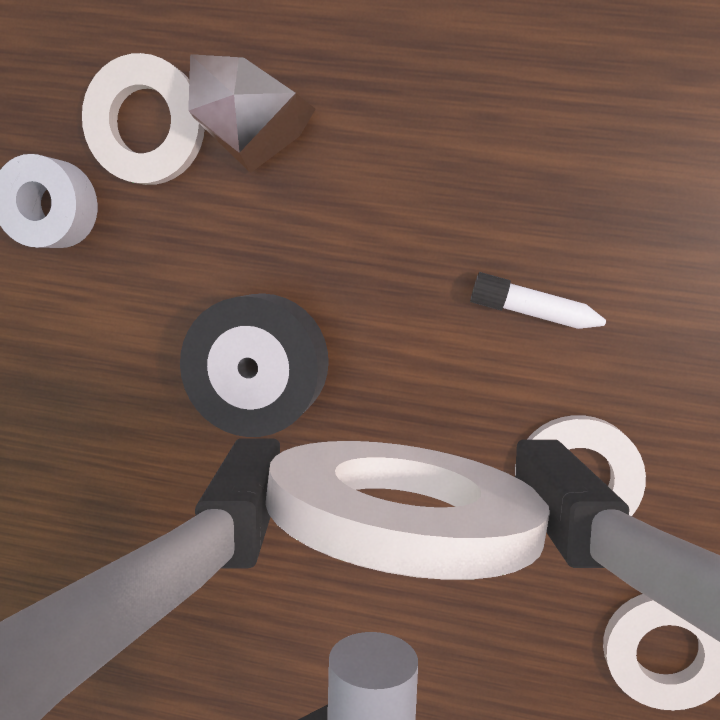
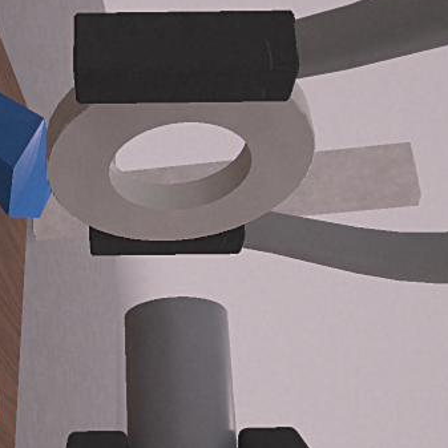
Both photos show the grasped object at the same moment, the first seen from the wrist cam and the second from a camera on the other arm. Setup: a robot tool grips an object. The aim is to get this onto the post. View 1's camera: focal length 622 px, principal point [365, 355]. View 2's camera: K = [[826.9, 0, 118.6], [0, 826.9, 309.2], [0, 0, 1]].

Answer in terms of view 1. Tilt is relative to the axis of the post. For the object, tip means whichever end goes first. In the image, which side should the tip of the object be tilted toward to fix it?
Right

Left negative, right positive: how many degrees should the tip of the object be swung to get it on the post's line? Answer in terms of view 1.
6°

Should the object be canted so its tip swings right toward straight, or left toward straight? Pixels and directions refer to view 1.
Right

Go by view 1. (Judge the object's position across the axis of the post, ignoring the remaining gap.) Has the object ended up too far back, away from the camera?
No

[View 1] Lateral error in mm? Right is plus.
4 mm

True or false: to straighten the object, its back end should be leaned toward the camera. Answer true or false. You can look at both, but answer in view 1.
true

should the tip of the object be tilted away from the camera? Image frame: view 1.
yes
